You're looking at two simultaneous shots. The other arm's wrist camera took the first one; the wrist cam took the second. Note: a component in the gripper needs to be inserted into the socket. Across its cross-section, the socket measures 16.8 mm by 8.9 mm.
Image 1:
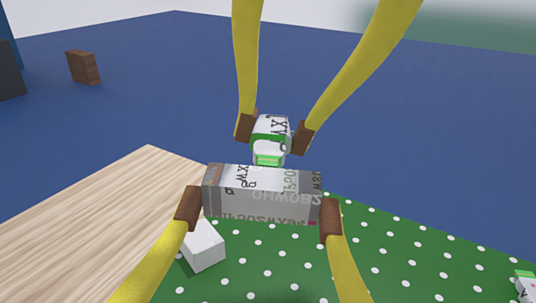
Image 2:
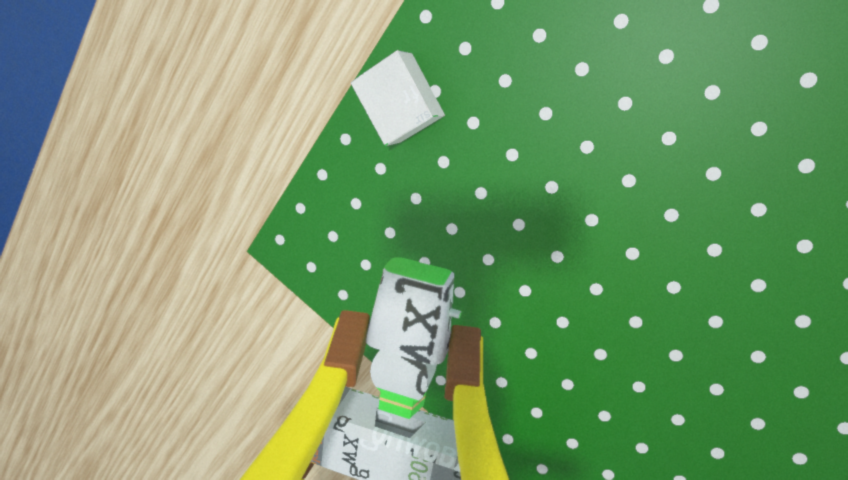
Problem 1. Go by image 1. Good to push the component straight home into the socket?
Yes. It's lined up and straight, so push it straight in.

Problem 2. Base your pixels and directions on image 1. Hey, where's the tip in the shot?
(267, 170)

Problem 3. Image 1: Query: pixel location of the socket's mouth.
(267, 177)

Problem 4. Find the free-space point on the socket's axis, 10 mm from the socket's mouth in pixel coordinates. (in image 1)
(268, 165)

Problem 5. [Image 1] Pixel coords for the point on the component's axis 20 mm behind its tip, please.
(269, 147)

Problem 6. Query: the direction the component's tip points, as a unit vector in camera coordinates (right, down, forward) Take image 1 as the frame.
[-0.08, 0.58, -0.81]

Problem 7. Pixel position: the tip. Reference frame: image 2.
(397, 407)

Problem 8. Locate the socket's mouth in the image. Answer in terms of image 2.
(396, 423)

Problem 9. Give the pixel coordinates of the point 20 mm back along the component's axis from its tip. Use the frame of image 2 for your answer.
(406, 353)

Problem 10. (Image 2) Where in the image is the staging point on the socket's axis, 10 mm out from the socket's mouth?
(400, 397)

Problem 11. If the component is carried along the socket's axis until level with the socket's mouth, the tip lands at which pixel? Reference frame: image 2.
(395, 422)

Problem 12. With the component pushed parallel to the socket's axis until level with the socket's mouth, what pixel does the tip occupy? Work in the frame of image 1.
(266, 177)

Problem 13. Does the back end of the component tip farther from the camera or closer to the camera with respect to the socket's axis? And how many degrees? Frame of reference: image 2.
0 degrees
